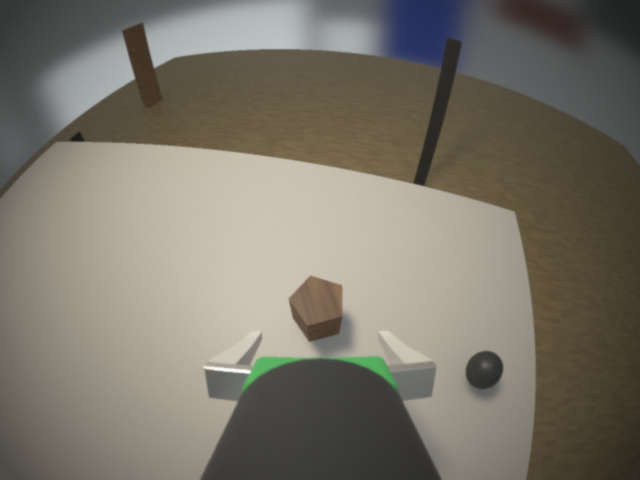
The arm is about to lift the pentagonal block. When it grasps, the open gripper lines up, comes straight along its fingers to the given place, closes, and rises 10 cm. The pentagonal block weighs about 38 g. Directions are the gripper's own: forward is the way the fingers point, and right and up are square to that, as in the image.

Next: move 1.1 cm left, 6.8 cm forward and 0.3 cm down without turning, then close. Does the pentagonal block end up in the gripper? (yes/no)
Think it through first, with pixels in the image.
Open fingertips: (265, 311) and (349, 312)
Their height above the table: 3.2 cm
Way in: clear.
The fingers overlap it by 1.7 cm from their tips.
Width at the pads: 3.9 cm
Once gripped, the pads press on it about 20° from head-on.
Weight: about 38 g
Center of mass: (318, 310)
The pads can hold that.
Answer: yes

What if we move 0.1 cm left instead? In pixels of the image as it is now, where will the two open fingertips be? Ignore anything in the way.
(260, 335) and (376, 334)
